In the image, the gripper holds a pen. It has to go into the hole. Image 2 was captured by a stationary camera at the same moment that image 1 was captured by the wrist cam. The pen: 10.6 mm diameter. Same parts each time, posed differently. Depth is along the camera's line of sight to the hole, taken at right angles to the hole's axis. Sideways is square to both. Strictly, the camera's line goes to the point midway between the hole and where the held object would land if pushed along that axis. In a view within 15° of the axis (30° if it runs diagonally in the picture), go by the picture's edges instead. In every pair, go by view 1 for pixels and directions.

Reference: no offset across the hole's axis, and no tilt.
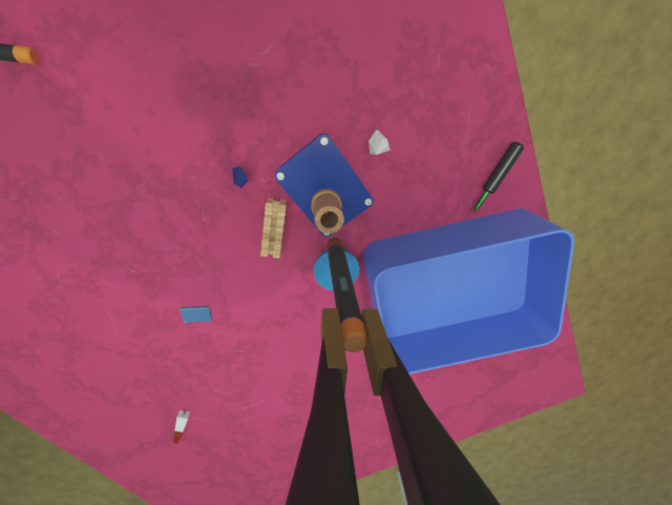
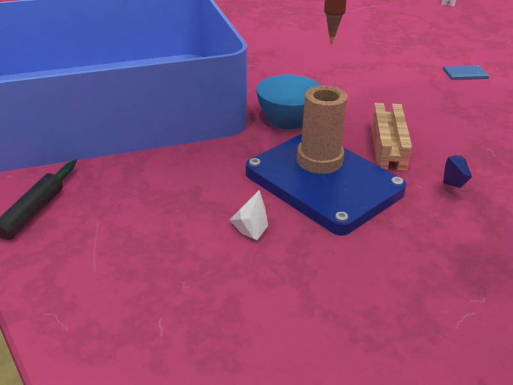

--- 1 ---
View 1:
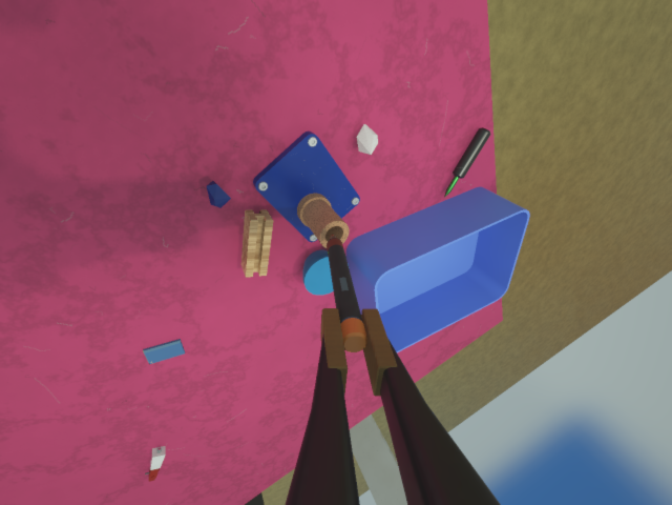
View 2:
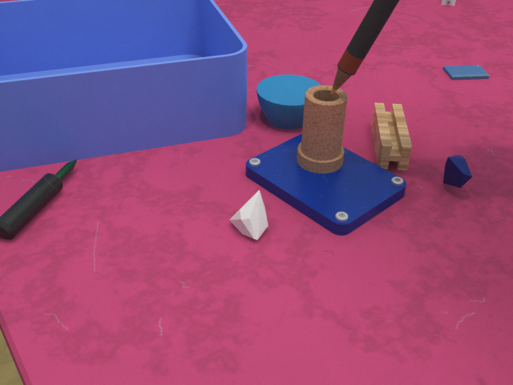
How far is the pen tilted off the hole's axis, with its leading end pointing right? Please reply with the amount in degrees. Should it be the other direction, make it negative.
11

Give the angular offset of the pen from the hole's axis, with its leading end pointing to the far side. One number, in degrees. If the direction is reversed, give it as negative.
19

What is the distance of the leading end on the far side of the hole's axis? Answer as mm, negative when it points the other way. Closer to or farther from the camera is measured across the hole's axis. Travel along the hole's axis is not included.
-3
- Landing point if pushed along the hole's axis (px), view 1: [331, 234]
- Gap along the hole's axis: 1 mm

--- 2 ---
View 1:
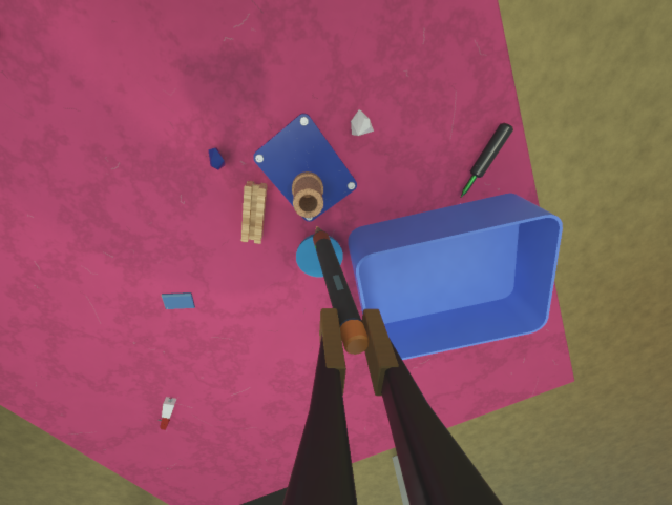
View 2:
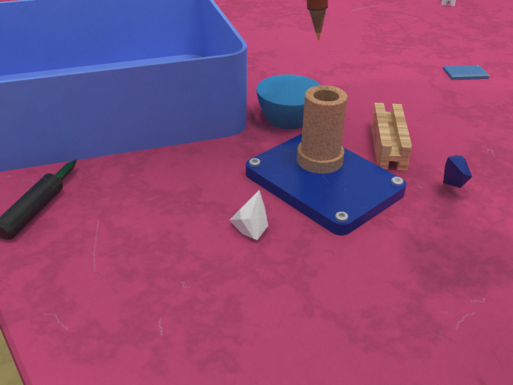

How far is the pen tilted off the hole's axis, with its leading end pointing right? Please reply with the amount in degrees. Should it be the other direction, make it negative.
-6

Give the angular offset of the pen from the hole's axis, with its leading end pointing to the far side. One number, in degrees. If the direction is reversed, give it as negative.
-3

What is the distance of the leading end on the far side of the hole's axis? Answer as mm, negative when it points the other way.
6
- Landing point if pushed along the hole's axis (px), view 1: [315, 211]
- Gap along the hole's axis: 29 mm

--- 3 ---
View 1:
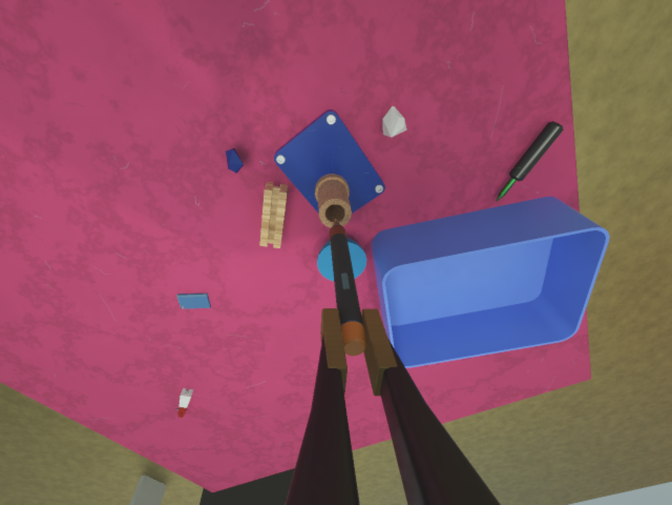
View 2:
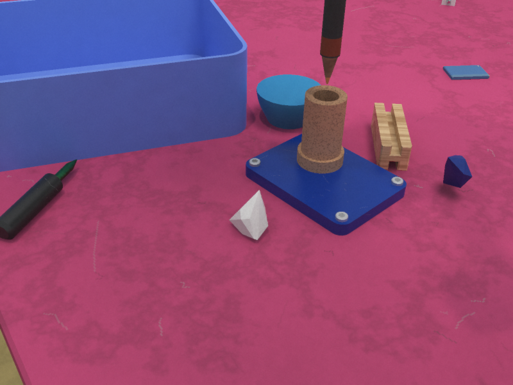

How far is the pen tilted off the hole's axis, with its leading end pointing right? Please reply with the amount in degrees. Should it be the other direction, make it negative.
0

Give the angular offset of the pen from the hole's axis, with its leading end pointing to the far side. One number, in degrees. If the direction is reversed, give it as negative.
0

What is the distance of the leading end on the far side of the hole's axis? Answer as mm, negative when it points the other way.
1
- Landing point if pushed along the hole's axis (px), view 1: [335, 215]
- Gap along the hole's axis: 6 mm

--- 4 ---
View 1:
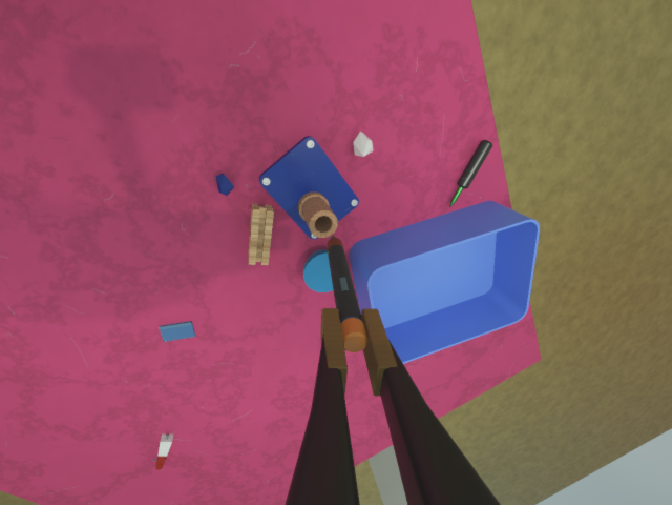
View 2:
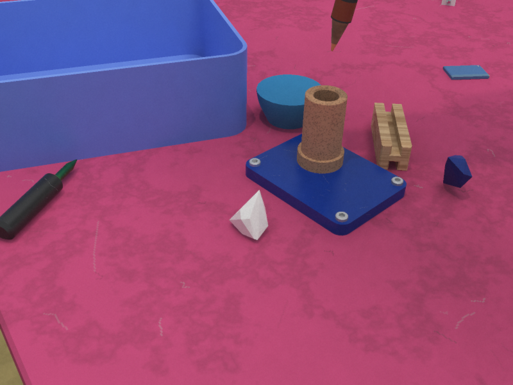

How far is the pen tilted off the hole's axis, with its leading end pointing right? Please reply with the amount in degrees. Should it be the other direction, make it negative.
8

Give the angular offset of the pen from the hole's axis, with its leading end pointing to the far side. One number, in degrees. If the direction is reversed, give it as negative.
6

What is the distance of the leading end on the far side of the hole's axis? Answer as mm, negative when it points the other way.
-3
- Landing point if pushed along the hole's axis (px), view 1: [323, 220]
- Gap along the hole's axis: 27 mm

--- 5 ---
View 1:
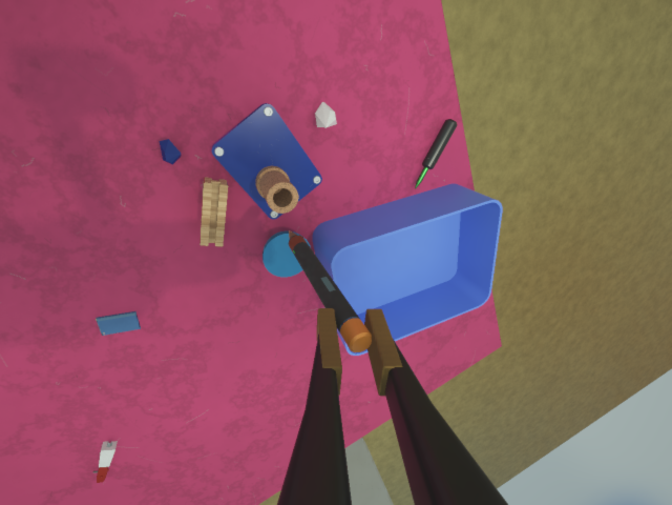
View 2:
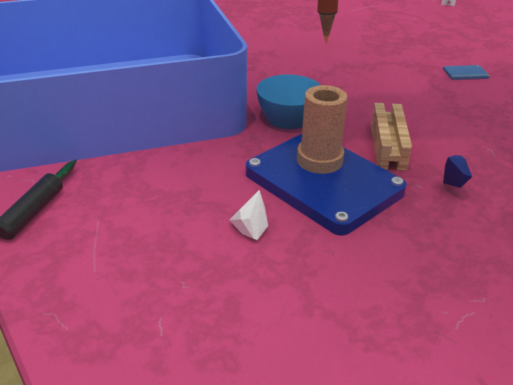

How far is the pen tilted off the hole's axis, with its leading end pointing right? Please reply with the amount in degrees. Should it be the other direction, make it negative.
-2

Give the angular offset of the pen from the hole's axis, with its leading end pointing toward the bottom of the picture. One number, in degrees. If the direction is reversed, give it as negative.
-2

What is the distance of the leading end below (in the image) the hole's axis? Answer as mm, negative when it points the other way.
16
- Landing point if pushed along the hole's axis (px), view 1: [282, 219]
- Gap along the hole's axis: 23 mm
